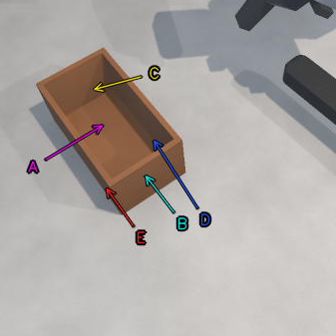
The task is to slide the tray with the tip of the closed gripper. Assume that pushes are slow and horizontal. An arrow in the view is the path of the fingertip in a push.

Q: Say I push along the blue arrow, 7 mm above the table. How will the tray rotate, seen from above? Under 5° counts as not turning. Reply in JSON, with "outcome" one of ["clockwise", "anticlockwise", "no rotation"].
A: {"outcome": "anticlockwise"}
